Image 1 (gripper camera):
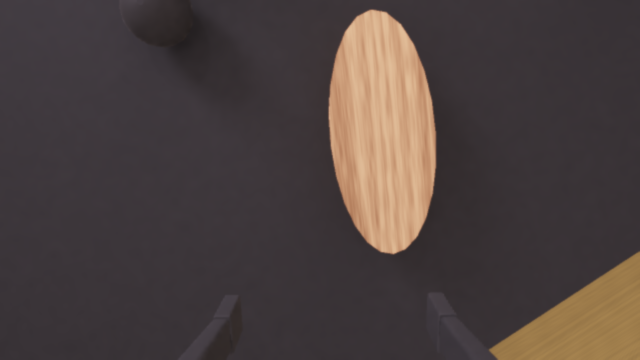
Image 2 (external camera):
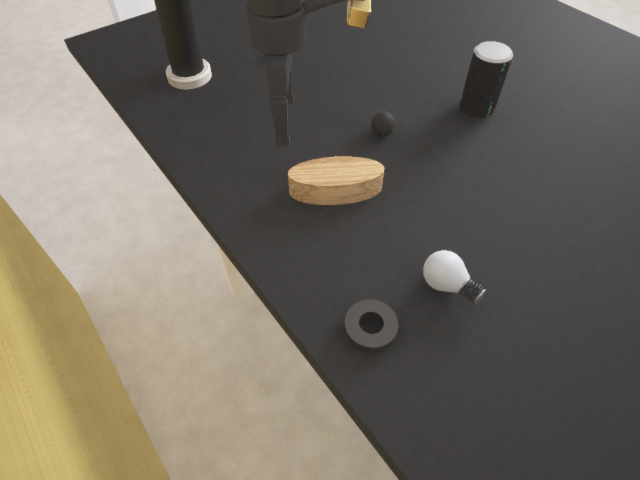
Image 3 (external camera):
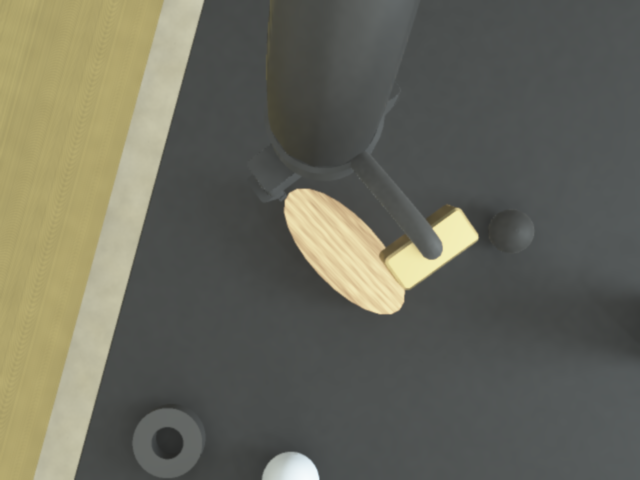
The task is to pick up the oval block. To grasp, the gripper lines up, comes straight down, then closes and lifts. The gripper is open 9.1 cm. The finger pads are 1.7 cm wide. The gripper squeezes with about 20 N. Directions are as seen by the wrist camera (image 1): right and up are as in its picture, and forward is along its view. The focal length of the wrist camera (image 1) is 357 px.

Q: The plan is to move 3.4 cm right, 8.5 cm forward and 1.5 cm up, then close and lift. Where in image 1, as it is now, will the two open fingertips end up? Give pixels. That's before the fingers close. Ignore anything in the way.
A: [314, 249] and [439, 247]

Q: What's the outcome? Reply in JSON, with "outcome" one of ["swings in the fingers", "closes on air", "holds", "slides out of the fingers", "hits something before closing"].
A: {"outcome": "slides out of the fingers"}

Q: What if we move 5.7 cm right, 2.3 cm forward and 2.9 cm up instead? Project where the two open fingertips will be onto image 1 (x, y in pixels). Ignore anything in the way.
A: [353, 245] and [517, 243]

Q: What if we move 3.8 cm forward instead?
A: [255, 289] and [407, 287]
